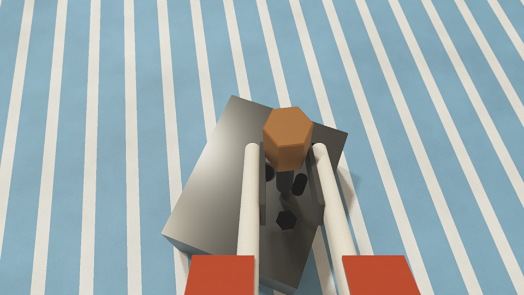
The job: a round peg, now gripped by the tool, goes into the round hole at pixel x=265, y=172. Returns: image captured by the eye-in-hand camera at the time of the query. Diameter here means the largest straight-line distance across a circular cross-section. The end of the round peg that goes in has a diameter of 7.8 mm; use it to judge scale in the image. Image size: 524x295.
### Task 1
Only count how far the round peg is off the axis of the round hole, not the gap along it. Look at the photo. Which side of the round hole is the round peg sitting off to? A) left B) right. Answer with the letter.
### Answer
B
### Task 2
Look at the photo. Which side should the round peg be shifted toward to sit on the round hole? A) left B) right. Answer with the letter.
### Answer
A
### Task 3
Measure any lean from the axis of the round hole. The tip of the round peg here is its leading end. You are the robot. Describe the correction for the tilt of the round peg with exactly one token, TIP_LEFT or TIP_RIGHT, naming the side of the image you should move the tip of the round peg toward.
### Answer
TIP_LEFT
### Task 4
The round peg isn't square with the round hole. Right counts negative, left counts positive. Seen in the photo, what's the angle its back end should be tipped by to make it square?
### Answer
-2°
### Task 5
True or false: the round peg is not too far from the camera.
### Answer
True
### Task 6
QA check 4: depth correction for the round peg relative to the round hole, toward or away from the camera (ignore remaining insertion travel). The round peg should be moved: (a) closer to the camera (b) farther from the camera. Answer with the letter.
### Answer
b
